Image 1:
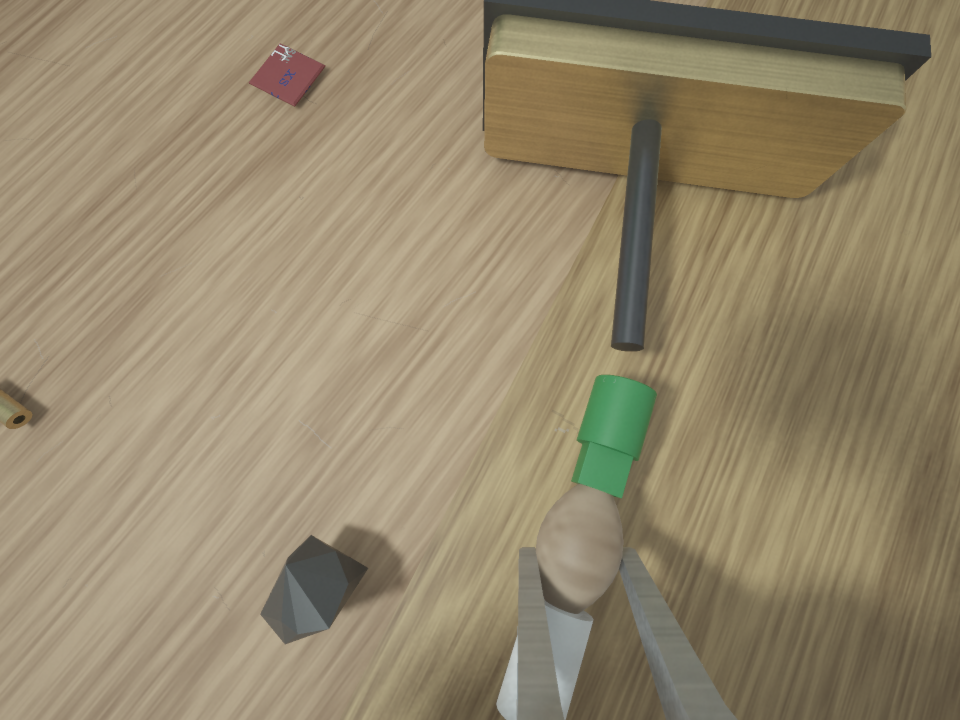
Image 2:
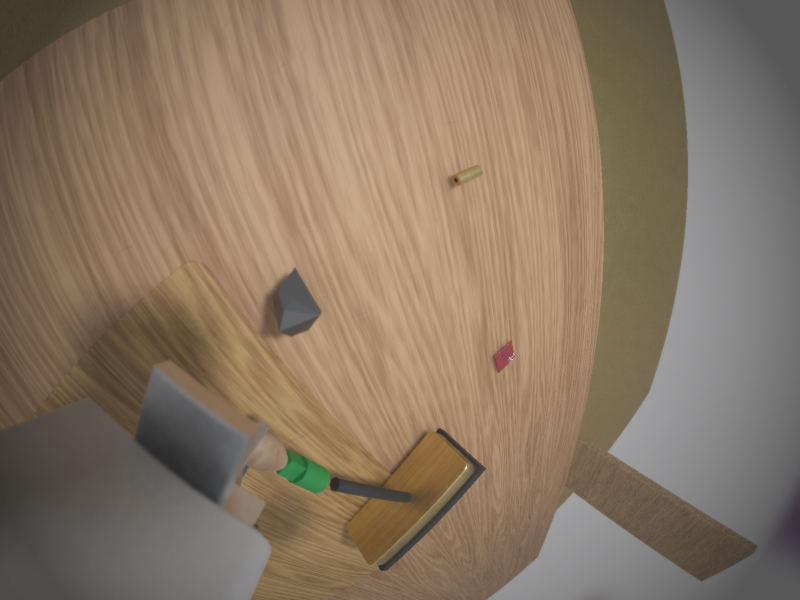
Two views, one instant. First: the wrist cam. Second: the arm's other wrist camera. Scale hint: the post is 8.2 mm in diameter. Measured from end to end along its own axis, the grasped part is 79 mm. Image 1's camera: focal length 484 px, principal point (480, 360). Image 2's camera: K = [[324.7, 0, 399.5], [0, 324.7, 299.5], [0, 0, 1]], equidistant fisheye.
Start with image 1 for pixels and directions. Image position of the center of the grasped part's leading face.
(625, 385)
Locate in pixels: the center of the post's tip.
(627, 347)
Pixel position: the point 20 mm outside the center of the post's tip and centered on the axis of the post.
(620, 424)
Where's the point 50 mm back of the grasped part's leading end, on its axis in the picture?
(567, 585)
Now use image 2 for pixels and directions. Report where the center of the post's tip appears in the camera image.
(334, 484)
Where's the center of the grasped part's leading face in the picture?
(319, 480)
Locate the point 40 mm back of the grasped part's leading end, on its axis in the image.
(262, 450)
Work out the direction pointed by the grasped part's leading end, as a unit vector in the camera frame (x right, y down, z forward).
[0.49, 0.67, 0.56]
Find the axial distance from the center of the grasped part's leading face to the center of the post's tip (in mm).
9.7 mm
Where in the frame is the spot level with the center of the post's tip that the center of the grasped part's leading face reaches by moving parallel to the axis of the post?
(332, 483)
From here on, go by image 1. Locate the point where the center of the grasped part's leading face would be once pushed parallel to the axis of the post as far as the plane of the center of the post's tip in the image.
(629, 348)
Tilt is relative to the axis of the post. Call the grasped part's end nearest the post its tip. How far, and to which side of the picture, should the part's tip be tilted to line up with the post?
10° to the left
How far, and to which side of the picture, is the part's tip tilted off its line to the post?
10° to the right
